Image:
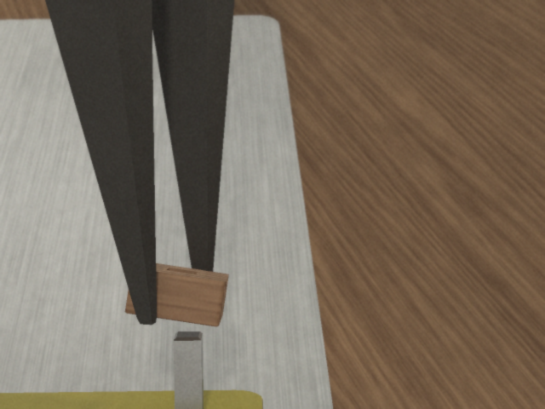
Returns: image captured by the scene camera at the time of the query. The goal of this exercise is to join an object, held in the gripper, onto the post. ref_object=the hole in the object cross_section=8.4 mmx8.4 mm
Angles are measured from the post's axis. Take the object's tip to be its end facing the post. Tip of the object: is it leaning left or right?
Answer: Left.
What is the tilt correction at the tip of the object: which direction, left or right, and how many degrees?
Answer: Right, 9.6°
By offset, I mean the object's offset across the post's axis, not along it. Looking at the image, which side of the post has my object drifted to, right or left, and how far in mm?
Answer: Left, 3.4 mm
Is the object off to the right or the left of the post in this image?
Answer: The left
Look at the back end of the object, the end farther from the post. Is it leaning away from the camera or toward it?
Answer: Away
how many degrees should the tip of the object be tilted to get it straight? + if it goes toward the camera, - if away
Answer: -6.2°
